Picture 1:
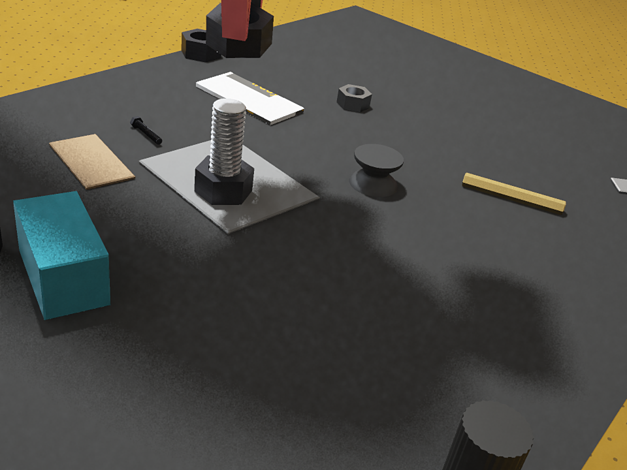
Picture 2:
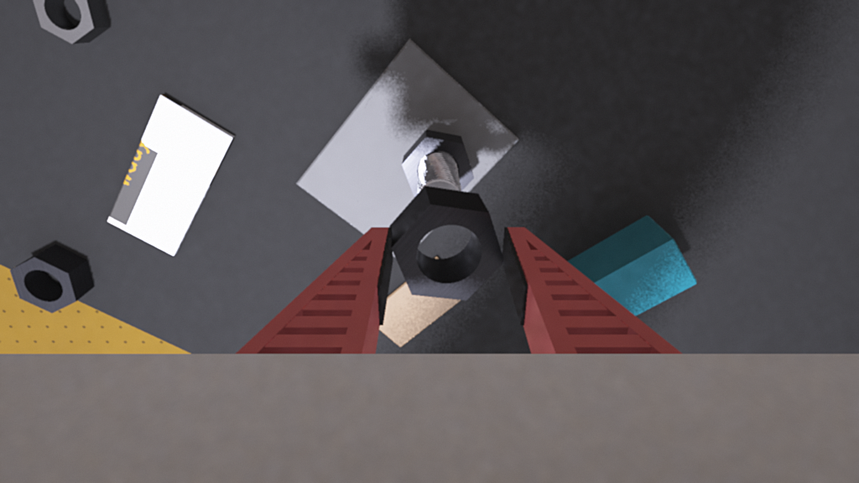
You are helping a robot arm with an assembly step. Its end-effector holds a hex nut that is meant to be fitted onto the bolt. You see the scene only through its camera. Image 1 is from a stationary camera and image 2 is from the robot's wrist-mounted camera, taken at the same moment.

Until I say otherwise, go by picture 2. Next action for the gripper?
Swing the hex nut's tail end 6° left, pivoting on its leading end. Shift the hex nut 2.3 mm to the far side. Then slide it straight on.
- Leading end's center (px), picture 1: [239, 44]
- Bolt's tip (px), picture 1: [229, 105]
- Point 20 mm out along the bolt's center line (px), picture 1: [232, 64]
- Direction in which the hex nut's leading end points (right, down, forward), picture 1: [-0.10, 0.75, 0.66]
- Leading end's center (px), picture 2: [442, 232]
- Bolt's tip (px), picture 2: [439, 201]
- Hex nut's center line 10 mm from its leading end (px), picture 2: [447, 248]
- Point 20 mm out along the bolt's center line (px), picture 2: [440, 225]
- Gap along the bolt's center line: 30.1 mm
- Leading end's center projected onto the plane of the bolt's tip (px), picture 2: [440, 195]
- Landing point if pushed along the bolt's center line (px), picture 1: [234, 106]

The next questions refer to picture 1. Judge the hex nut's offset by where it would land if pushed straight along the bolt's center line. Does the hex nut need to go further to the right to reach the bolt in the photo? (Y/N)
N

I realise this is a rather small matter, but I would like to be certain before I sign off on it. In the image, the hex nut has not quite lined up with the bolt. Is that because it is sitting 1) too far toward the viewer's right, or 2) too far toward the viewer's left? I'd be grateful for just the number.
1
